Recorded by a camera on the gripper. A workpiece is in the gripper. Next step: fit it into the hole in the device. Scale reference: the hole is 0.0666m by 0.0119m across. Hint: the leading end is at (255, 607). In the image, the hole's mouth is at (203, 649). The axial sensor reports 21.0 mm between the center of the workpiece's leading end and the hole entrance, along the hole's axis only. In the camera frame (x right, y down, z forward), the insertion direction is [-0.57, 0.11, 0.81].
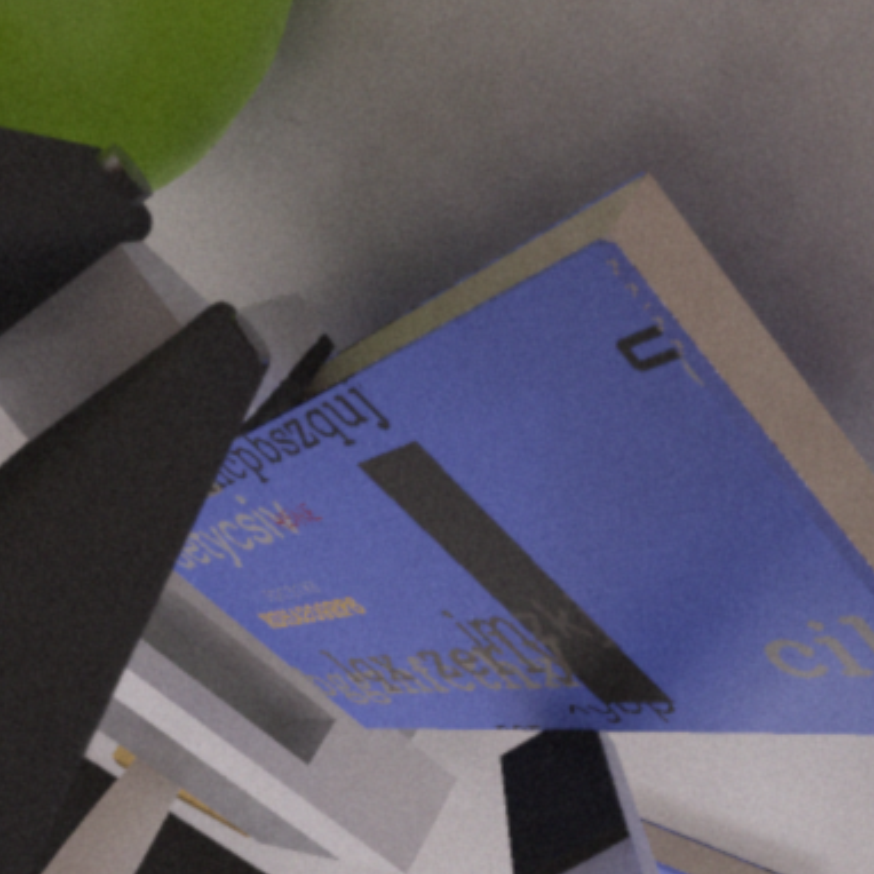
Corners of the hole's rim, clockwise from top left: (87, 521), (336, 719), (308, 765), (49, 569)
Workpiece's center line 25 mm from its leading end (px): (318, 594)
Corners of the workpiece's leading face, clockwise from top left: (134, 479), (382, 691), (362, 722), (107, 511)
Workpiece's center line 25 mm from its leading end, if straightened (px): (318, 593)
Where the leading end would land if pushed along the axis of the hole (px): (211, 617)

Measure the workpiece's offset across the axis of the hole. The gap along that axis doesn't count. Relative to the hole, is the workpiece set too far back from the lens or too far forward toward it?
Too far back from the lens, 3 mm.

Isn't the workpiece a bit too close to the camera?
No

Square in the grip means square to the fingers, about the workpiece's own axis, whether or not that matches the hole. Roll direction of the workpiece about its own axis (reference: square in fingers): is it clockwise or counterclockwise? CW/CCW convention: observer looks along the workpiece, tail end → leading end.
Counterclockwise

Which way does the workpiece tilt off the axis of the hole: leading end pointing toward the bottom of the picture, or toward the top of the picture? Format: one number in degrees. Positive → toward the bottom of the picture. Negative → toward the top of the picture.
0

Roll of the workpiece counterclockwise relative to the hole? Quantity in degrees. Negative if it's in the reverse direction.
-1

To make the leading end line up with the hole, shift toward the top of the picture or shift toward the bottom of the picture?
Down

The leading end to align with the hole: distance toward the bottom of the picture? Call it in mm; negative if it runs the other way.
6
